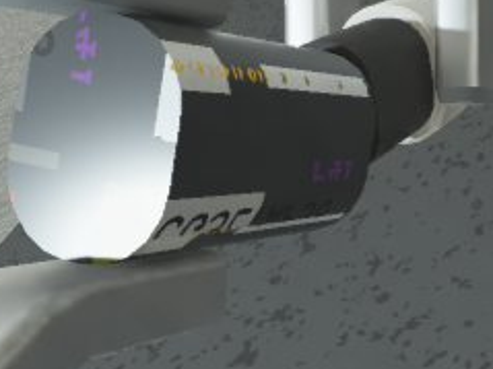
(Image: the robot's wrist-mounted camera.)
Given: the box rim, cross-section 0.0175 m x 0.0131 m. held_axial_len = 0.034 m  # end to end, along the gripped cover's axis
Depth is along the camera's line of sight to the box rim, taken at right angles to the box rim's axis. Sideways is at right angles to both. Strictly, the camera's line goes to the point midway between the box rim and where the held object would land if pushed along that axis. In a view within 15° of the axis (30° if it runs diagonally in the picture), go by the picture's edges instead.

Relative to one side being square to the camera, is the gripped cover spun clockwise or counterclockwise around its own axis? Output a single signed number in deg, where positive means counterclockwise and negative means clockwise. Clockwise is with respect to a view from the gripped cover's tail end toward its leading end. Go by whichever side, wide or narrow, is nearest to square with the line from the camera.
-9
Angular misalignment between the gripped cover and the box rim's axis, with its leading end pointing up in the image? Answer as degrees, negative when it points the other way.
-16
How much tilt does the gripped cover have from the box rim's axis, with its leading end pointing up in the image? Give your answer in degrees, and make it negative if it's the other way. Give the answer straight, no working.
-16
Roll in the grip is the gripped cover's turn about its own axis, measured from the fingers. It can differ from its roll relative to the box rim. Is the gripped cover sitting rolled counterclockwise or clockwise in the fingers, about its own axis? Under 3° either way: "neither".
Clockwise
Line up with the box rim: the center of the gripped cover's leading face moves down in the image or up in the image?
Up
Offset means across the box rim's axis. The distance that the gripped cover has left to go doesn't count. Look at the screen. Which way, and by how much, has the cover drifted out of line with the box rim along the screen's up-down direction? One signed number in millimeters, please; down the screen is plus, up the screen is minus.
+2.0 mm
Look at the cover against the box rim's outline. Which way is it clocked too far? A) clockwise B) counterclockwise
A
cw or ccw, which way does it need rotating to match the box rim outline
ccw
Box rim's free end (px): (328, 110)
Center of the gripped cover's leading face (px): (308, 139)
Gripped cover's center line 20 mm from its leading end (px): (200, 138)
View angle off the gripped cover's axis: 32°
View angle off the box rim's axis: 31°
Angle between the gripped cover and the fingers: 0°
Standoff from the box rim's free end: 5.8 mm
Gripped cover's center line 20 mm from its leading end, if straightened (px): (213, 194)
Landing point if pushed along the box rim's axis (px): (330, 126)
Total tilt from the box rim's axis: 17°
